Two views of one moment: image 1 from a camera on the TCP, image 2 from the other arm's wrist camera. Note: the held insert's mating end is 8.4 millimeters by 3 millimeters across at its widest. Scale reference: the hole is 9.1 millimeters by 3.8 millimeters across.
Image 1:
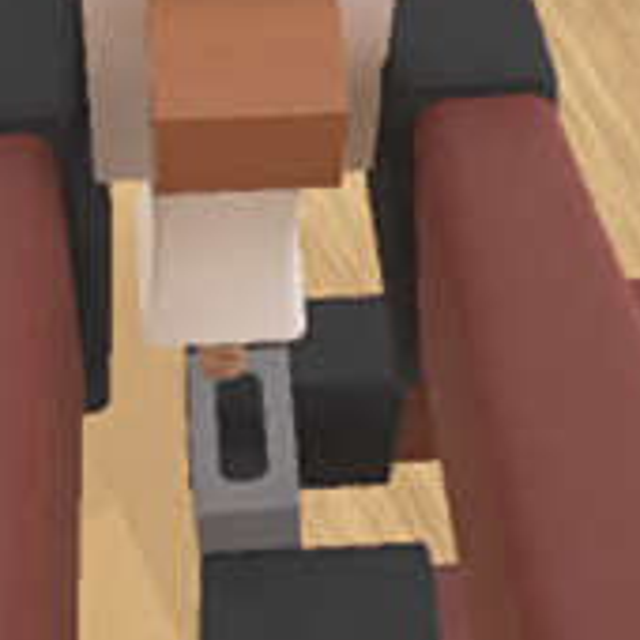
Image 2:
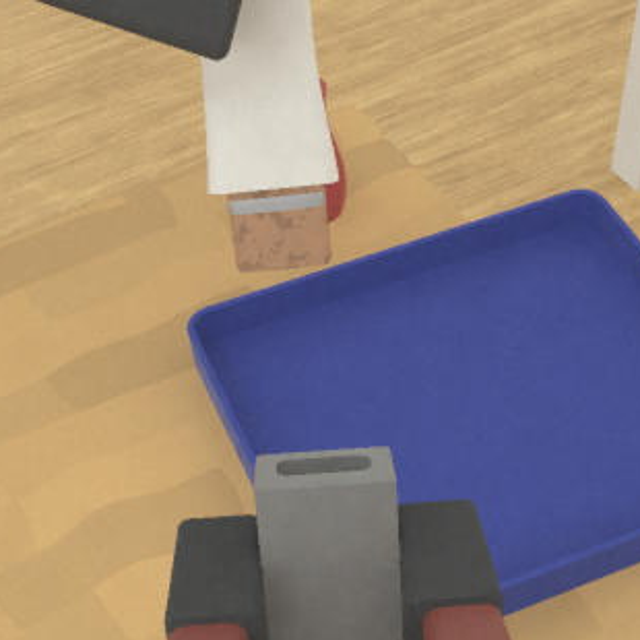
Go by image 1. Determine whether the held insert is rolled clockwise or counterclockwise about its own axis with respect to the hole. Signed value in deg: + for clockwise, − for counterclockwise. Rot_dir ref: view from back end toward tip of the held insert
0.0
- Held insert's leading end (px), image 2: x=284, y=264
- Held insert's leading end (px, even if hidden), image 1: x=217, y=324
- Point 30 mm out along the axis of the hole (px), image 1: x=221, y=209
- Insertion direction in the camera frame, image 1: [0.03, 0.62, 0.79]
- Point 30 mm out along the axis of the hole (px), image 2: x=299, y=134

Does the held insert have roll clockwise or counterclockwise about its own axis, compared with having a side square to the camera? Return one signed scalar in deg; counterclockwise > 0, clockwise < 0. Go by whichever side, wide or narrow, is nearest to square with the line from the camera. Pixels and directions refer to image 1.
4.7
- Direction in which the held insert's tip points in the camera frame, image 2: [0.08, 0.85, 0.52]
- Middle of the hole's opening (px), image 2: x=323, y=465

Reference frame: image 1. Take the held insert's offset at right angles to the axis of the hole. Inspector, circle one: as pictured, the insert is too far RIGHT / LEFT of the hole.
Left

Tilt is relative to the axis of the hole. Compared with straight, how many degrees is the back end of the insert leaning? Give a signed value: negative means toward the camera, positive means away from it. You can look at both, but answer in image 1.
-2.3°
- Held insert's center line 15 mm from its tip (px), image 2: x=262, y=84

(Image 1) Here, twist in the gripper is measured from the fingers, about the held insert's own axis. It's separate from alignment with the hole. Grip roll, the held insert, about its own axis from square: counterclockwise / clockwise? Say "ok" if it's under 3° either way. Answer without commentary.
ok
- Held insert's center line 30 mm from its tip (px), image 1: x=224, y=74
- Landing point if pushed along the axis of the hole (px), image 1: x=230, y=453
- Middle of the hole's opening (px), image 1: x=240, y=425

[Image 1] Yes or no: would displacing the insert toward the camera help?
No

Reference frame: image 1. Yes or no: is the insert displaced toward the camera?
Yes
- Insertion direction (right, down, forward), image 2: [0.05, 0.88, 0.47]

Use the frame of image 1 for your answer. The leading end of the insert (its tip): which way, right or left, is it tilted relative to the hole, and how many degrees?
Left, 3.4°

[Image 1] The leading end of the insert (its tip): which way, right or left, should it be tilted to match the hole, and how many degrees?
Right, 3.4°
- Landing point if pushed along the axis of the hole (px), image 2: x=301, y=462

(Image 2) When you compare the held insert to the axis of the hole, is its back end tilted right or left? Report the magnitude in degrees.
Left, 2.2°

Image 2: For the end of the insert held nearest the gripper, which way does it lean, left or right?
left

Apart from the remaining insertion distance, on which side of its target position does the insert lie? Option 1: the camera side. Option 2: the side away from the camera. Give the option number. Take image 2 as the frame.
2
